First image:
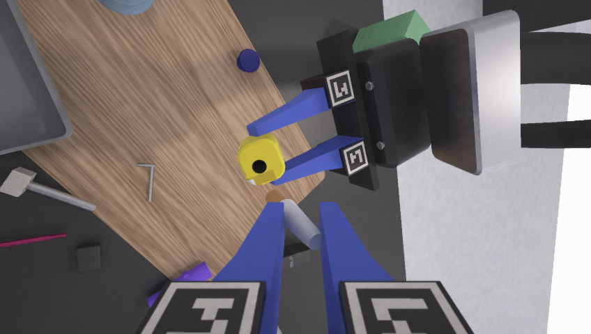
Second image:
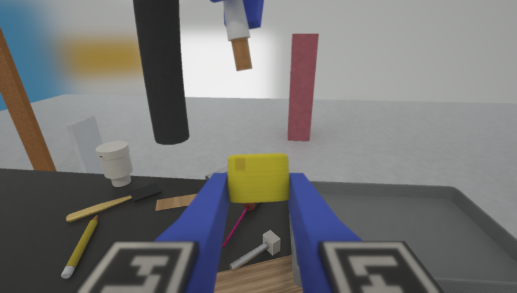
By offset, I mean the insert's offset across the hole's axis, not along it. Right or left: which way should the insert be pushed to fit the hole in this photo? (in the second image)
It should be pushed to the right.
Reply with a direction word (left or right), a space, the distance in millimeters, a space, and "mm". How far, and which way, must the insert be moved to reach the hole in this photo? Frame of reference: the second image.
right 2.5 mm
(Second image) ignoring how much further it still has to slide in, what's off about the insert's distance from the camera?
it's too close
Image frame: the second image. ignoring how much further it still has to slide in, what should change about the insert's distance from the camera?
make it farther
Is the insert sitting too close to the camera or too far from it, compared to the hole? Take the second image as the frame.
Too close
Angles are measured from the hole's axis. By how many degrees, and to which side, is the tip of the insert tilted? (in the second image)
8° to the right
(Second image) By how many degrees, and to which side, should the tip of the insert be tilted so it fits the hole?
8° to the left
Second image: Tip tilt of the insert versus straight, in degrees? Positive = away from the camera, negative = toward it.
+21°
